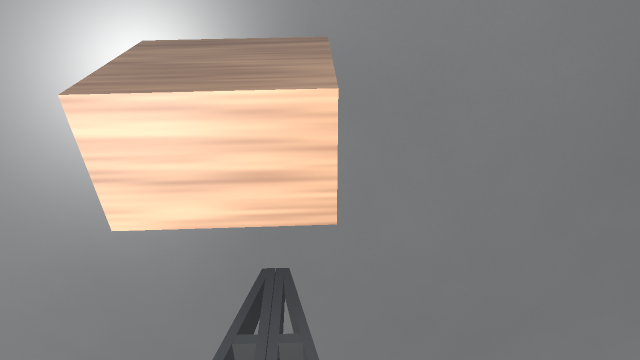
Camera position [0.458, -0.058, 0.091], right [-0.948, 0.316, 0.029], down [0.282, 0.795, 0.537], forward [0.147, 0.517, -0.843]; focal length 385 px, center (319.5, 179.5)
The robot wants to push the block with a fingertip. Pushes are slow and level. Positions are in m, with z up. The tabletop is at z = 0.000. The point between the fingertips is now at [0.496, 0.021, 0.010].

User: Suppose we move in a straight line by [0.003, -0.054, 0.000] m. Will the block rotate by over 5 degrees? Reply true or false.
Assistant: true

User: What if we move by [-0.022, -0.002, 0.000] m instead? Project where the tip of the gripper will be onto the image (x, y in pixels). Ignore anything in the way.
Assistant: [346, 254]
